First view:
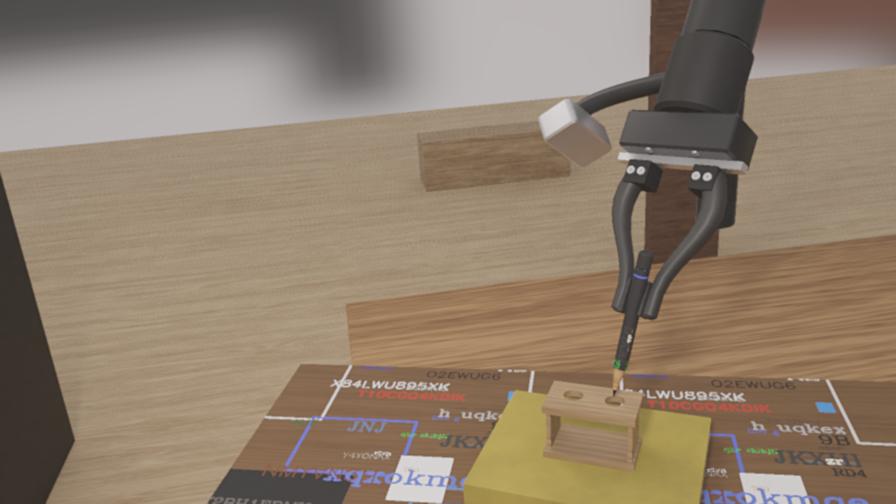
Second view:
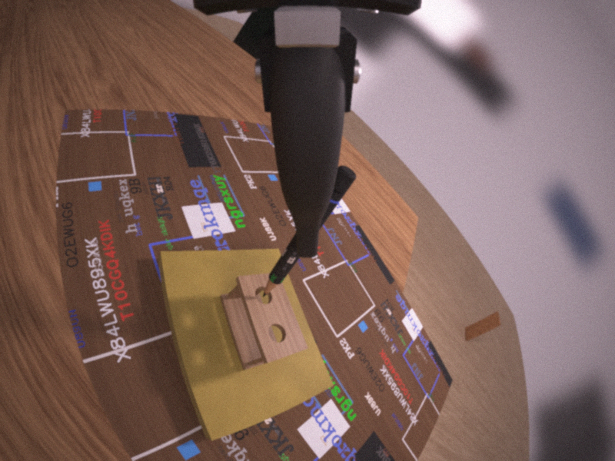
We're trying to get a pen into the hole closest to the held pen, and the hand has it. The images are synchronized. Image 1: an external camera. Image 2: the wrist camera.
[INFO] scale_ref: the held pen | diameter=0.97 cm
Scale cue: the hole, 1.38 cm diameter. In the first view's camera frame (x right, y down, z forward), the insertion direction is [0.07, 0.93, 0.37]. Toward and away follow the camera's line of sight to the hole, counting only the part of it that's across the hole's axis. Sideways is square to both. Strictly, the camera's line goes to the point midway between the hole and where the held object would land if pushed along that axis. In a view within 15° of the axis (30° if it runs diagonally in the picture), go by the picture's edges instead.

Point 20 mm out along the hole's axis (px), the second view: (277, 284)
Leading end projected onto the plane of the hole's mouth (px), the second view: (261, 297)
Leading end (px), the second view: (263, 296)
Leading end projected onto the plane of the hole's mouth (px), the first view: (613, 399)

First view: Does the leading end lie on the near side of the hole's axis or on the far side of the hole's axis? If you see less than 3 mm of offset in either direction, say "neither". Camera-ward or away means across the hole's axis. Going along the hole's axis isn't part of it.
neither
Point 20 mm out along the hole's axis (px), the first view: (615, 375)
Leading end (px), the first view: (613, 396)
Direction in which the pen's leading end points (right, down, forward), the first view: [-0.12, 0.92, 0.37]
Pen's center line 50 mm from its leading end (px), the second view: (293, 251)

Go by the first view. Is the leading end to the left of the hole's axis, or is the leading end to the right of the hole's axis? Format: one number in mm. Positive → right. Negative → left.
-1.0

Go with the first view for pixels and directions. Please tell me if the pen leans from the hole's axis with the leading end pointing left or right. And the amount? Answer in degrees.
Left, 10°

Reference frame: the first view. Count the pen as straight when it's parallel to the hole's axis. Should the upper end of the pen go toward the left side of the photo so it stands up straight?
Yes
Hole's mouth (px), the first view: (614, 400)
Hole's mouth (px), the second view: (263, 295)

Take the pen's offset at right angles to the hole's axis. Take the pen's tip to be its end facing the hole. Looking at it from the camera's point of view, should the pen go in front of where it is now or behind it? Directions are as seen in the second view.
behind
